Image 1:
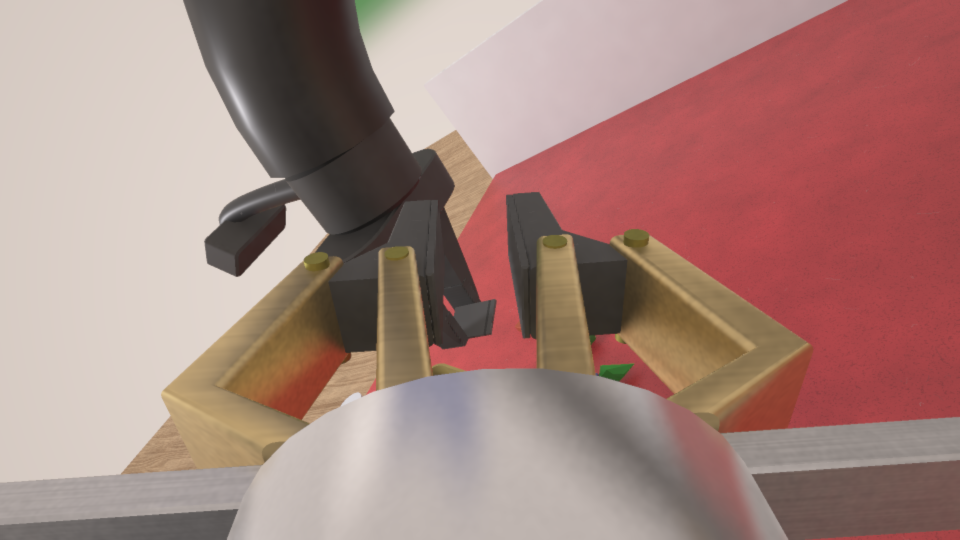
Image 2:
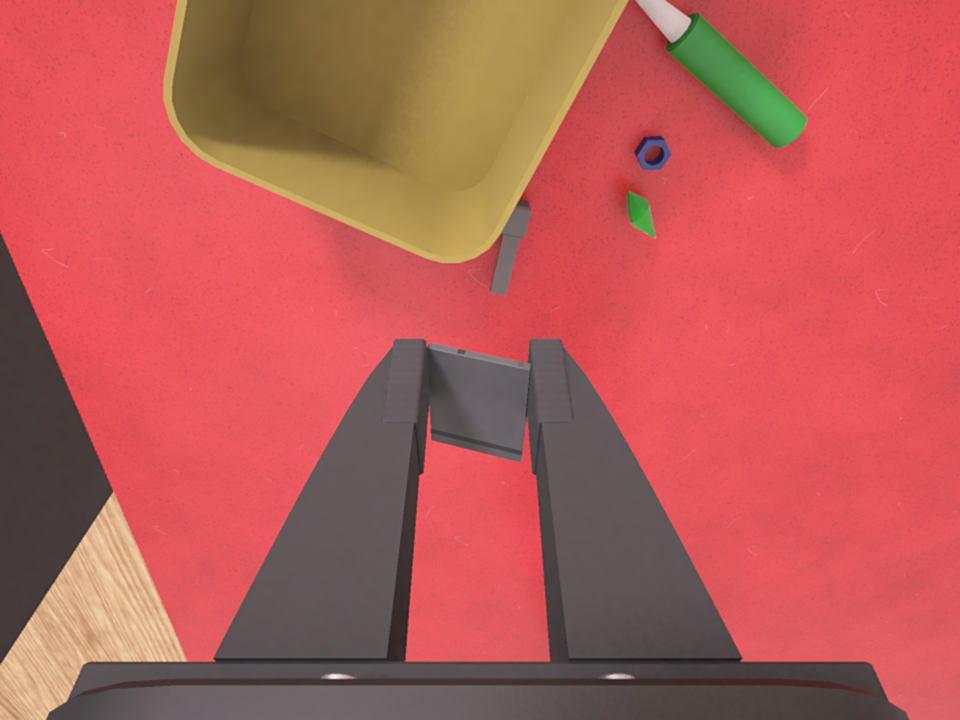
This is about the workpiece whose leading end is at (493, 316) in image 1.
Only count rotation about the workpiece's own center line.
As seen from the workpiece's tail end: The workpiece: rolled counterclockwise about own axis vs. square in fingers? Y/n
No
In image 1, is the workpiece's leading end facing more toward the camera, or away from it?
Toward
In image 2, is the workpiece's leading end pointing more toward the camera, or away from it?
Away
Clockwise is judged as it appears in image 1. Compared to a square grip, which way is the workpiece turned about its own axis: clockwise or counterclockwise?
Counterclockwise
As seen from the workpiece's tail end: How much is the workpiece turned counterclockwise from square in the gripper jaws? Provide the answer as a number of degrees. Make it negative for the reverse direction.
-17
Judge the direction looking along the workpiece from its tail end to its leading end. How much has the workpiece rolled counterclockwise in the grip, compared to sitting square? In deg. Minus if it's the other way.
-17
